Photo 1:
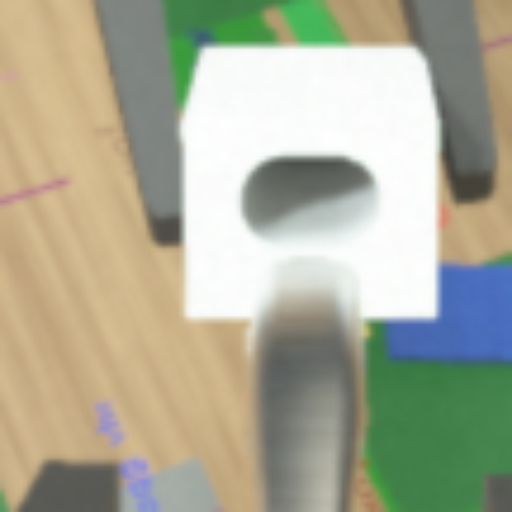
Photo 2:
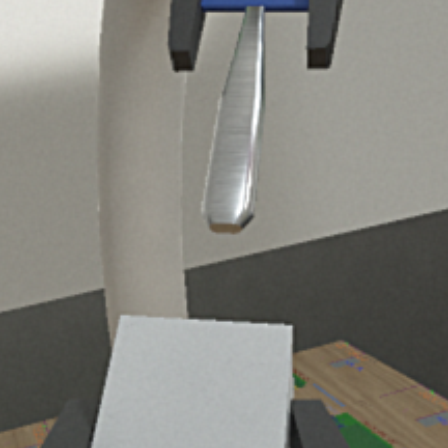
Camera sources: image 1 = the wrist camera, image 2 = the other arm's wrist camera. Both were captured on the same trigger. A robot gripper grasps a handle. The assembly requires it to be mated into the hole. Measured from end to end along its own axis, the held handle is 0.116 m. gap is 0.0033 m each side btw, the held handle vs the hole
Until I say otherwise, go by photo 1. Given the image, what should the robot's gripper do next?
It's lined up and straight, so guide it straight in.
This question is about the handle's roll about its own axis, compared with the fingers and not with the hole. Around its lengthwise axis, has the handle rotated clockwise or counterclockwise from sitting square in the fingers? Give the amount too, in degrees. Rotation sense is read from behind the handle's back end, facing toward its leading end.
2.1 degrees counterclockwise
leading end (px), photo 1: (307, 271)
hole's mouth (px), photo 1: (310, 201)
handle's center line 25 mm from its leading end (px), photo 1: (305, 362)
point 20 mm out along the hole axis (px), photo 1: (308, 256)
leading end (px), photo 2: (225, 228)
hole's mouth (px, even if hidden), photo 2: (210, 349)
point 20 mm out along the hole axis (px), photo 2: (221, 265)
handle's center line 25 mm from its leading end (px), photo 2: (236, 144)
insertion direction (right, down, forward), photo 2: [-0.13, 0.76, -0.64]
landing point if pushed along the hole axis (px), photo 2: (209, 345)
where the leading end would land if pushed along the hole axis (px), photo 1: (310, 190)
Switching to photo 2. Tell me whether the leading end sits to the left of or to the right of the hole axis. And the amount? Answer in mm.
0.2 mm left
